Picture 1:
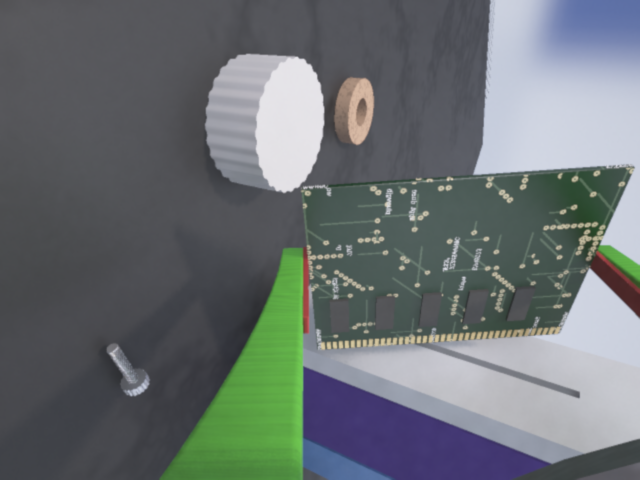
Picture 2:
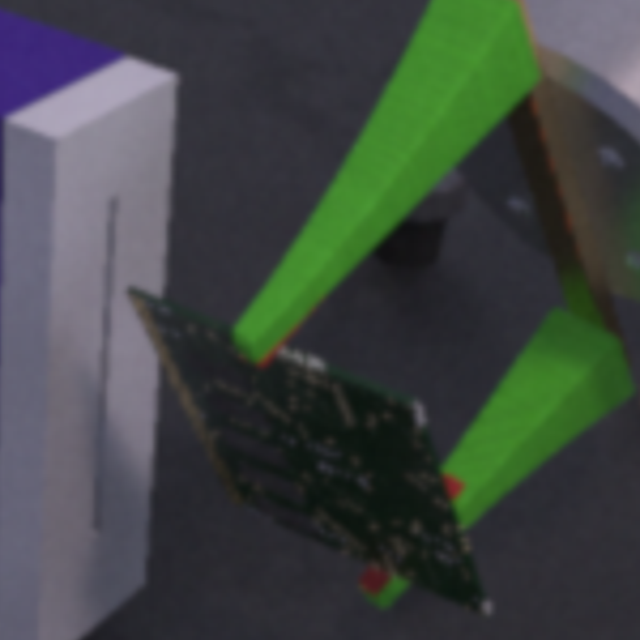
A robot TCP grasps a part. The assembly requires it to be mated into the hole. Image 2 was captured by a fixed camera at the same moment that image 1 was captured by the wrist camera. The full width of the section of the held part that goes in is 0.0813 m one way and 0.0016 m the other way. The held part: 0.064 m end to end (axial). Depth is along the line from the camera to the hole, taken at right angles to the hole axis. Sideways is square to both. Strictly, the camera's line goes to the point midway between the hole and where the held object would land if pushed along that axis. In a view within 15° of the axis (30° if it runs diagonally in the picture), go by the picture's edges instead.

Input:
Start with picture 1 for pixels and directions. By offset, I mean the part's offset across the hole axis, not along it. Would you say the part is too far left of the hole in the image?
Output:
Yes
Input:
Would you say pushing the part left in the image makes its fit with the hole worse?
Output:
Yes
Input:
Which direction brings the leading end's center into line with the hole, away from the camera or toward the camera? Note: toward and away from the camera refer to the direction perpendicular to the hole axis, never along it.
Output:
Away
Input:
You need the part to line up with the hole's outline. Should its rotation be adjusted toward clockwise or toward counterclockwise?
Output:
It should be adjusted toward clockwise.
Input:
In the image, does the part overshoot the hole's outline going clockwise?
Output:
No.
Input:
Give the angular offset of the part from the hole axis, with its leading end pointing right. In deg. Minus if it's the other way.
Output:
-2
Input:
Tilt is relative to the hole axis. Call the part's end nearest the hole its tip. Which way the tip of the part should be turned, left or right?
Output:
It should be turned to the right.
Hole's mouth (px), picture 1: (452, 353)
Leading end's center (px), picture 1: (437, 340)
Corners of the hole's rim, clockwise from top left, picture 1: (353, 318), (577, 390), (576, 397), (350, 323)
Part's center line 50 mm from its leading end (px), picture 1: (458, 222)
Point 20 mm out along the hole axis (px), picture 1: (458, 317)
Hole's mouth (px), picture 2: (104, 373)
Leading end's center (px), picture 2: (183, 401)
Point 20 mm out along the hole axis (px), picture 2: (182, 409)
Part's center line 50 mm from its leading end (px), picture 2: (392, 490)
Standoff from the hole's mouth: 14.8 mm
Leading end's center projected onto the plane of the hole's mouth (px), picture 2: (126, 375)
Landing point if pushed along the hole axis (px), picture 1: (434, 366)
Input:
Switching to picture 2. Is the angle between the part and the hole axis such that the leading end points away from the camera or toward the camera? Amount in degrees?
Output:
Away, 2 degrees
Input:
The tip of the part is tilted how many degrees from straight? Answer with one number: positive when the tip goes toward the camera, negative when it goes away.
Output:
-2°
